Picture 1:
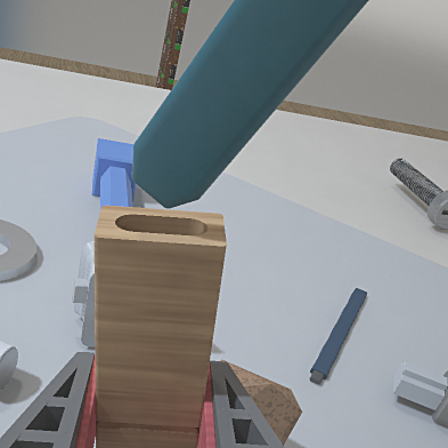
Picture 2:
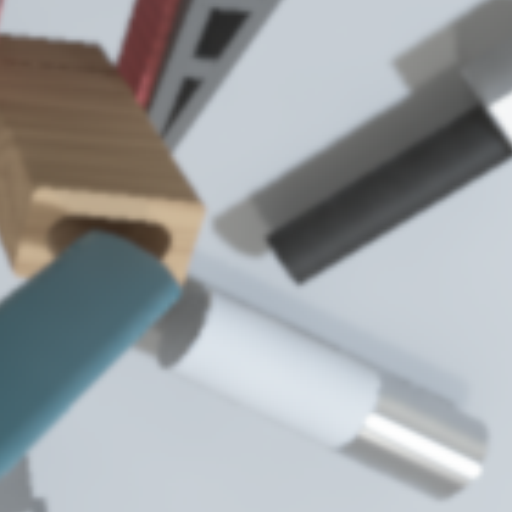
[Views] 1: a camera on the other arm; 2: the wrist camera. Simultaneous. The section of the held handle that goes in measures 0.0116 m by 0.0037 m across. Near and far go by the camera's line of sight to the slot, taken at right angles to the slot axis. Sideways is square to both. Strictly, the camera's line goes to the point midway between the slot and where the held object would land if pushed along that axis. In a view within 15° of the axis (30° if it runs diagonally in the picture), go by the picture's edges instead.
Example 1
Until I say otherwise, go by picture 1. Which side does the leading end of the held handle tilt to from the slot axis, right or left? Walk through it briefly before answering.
Leading end at (151, 191)
20 mm back along its center line: (243, 72)
If it were straight, that would be at (160, 34)
The difference has a component of 85.5 px right
At about 8.32 px/mm, that's 85.5 / 8.32 = 10.3 mm
Its tail end leans asin(10.3 / 20) = 31° that way, so its leading end points left
Answer: left
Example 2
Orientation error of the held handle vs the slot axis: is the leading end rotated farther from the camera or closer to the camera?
farther
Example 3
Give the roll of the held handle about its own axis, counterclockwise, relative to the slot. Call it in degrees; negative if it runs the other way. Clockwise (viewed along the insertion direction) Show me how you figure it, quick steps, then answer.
Across its leading end, its midline runs from (132, 175) to (170, 208)
Matched to the slot, that would run from (130, 178) to (171, 204)
So it's rolled about 16° clockwise
Answer: -16
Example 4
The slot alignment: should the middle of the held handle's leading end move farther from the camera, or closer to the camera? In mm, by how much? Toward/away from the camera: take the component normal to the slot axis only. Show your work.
Picture 1: leading end at (151, 191), slot at (161, 224)
Picture 2: leading end at (138, 259), slot at (108, 241)
Let g be the gap along the axis, d the offset away from picture 1's camera, and s the offset to the right in picture 1
s ≈ -1.8 mm
In picture 1 it looks 4.4 mm out along the axis: 0.9 g + 0.44 d = 4.4
In picture 2 it looks 1.8 mm across the axis (right is positive): -0.61 d - 0.79 s = 1.8
Solving: g = 5.2 mm, d = -0.6 mm
Answer: 0.6 mm farther
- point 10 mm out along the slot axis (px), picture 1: (166, 158)
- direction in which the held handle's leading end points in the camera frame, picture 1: [-0.56, 0.57, 0.60]
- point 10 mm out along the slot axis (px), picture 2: (131, 285)
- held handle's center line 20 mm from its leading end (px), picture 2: (85, 306)
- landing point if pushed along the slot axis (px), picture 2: (126, 237)
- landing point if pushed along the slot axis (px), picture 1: (149, 226)
